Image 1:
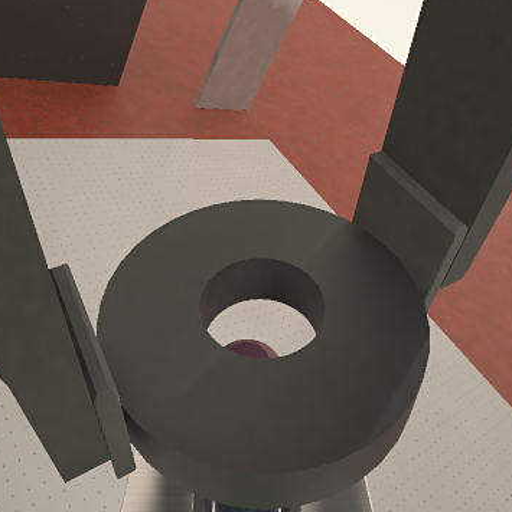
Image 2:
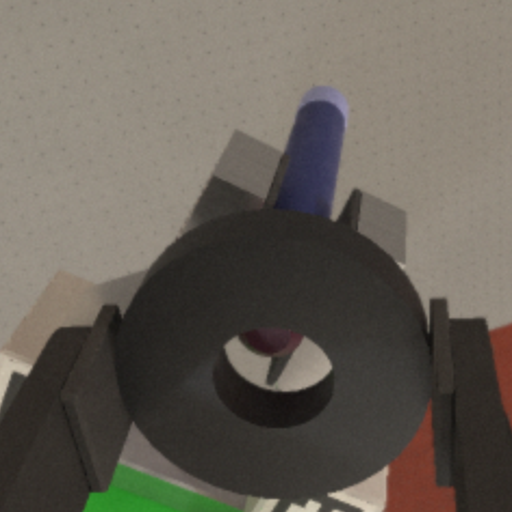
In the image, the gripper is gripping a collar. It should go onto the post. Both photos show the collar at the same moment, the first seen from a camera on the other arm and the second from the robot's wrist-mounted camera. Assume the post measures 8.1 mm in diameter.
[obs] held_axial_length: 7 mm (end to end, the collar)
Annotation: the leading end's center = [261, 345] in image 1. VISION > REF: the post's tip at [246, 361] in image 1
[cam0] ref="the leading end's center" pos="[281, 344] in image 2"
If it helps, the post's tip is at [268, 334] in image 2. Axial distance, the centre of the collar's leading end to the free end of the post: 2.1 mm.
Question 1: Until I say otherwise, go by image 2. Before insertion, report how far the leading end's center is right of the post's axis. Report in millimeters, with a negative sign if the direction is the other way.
2
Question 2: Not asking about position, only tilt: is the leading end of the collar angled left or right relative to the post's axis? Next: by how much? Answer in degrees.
left, 0.1 degrees
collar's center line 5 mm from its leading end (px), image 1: [261, 316]
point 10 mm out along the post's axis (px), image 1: [246, 303]
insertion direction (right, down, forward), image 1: [0.00, 0.79, 0.61]
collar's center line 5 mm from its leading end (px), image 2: [276, 368]
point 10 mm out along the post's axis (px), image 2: [255, 383]
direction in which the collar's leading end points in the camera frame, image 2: [0.02, -0.50, 0.87]
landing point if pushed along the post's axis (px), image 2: [283, 335]
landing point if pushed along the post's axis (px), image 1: [260, 356]
